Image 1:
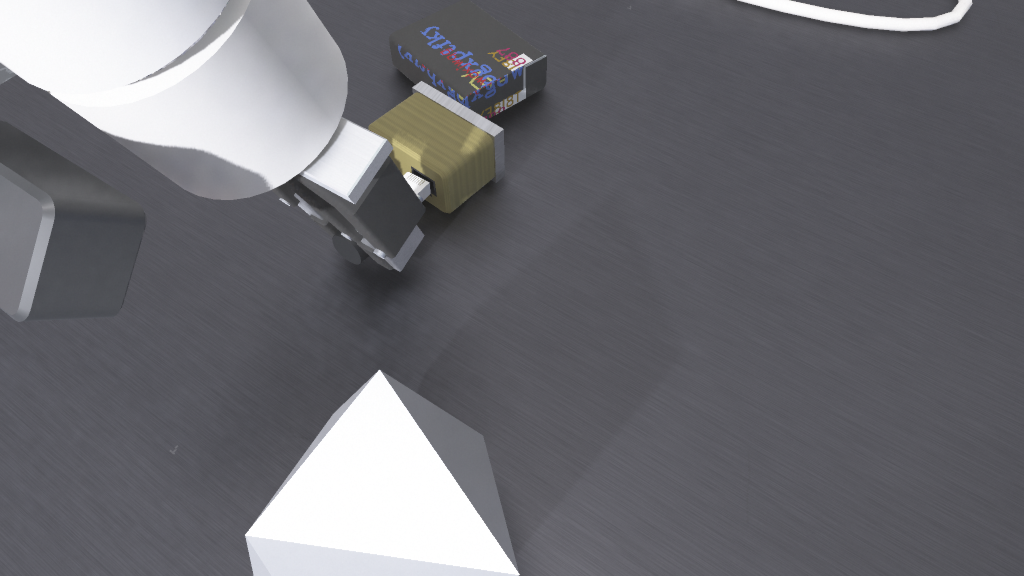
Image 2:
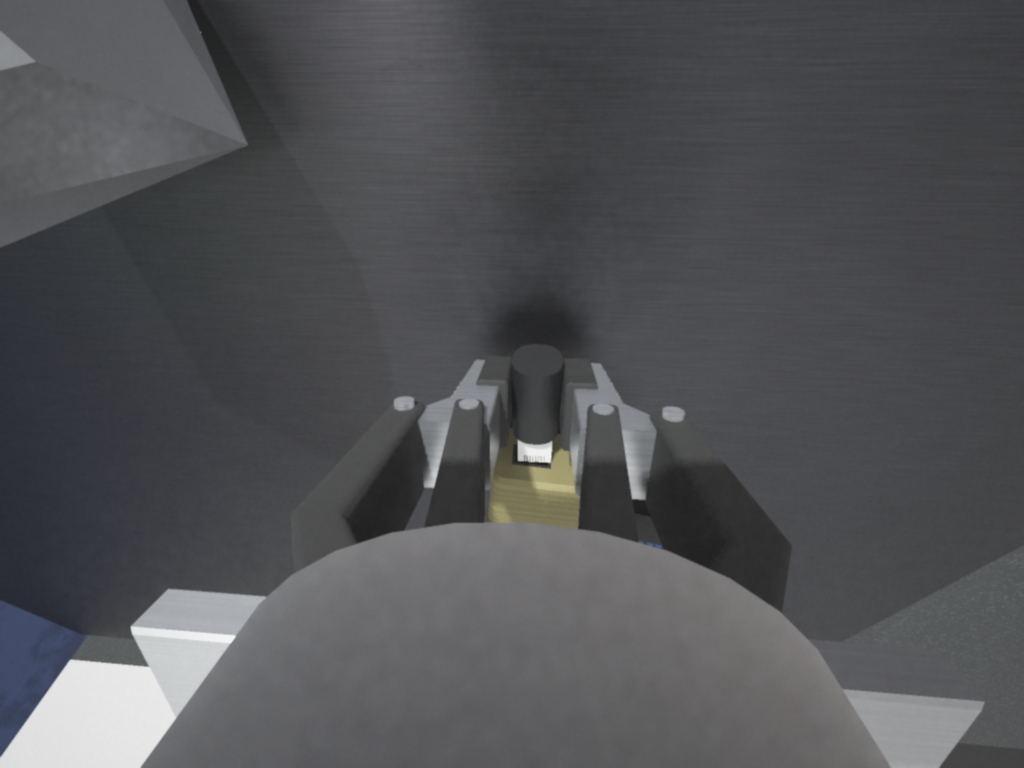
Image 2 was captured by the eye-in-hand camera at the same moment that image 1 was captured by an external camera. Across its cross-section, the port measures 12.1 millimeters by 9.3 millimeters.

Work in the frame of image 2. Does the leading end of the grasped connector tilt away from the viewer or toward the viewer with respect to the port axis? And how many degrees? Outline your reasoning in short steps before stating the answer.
If it were straight, the grasped connector would be seen about 38° from end-on
It's seen about 35° from end-on
Its tail end leans 38 - 35 = 3° toward the viewer, so its leading end points away from the viewer
Final answer: 3° away
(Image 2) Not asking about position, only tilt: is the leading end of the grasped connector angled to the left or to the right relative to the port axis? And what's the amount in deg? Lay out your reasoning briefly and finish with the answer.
Leading end at [534, 454]
30 mm back along its center line: [536, 398]
If it were straight, that would be at [547, 397]
The difference has a component of 11.0 px to the left
At about 3.2 px/mm, that's 11.0 / 3.2 = 3.4 mm
Its tail end leans asin(3.4 / 30) = 7° that way, so its leading end points to the right
Final answer: 7° right
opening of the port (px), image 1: [423, 181]
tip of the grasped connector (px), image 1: [419, 182]
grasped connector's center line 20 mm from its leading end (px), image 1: [389, 210]
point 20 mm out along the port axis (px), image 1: [389, 207]
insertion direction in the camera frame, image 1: [0.66, -0.61, 0.44]
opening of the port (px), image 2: [531, 456]
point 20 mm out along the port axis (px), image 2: [540, 420]
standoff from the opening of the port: 1.8 mm
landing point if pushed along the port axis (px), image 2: [533, 457]
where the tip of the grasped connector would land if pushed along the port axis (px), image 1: [422, 180]
